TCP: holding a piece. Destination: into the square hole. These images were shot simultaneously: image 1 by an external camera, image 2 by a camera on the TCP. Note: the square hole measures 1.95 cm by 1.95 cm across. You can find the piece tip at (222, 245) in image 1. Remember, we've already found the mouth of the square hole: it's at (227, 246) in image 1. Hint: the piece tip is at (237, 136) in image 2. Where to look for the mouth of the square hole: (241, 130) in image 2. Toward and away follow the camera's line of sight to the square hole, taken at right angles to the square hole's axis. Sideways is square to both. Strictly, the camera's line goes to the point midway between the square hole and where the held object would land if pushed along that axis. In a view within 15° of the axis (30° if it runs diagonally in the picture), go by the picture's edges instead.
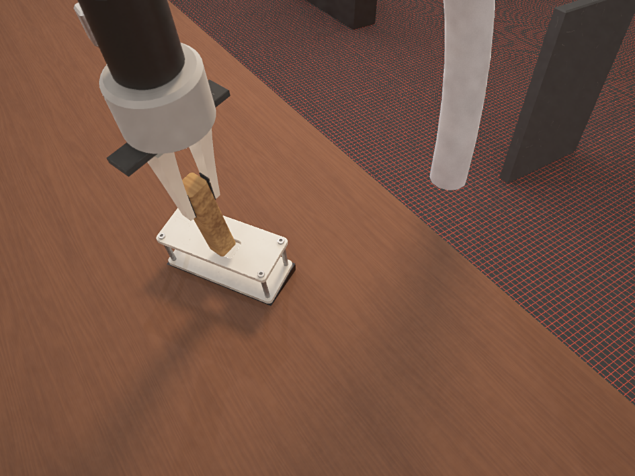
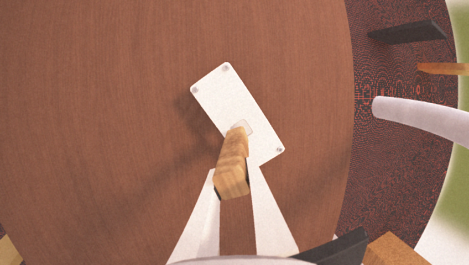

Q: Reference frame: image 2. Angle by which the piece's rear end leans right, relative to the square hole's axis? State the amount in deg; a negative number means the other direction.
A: -4
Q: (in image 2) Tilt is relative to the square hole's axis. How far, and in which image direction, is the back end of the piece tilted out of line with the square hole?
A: 4° to the left
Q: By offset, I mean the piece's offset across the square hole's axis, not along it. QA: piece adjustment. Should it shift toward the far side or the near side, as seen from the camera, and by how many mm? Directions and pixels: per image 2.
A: Near side, 2.6 mm
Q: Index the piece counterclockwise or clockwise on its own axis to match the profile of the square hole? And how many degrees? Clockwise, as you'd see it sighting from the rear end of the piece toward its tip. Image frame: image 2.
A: Counterclockwise, 14 degrees
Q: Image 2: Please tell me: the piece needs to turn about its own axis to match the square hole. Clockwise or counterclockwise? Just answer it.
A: Counterclockwise
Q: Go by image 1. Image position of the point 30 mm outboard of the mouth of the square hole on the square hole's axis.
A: (220, 228)
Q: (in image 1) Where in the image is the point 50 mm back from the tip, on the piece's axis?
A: (206, 213)
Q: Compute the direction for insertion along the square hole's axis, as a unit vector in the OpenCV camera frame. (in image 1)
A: [0.06, 0.57, 0.82]
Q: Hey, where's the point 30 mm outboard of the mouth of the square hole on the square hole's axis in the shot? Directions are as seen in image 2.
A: (242, 140)
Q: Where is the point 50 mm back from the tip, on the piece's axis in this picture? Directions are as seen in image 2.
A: (234, 157)
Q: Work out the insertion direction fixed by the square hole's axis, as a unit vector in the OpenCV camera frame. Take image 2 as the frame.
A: [-0.01, -0.32, 0.95]
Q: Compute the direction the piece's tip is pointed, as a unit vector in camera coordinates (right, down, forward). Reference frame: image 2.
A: [0.06, -0.31, 0.95]
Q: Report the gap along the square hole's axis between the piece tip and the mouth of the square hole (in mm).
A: 10.0 mm
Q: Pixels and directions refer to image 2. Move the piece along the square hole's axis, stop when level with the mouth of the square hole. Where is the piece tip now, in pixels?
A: (237, 133)
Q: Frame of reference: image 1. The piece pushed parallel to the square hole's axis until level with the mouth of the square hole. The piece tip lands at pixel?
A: (224, 251)
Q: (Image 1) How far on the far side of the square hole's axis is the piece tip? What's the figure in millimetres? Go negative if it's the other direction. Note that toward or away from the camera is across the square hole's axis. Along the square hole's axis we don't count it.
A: -3.6
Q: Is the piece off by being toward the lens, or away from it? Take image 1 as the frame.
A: Toward the lens, 3.6 mm.
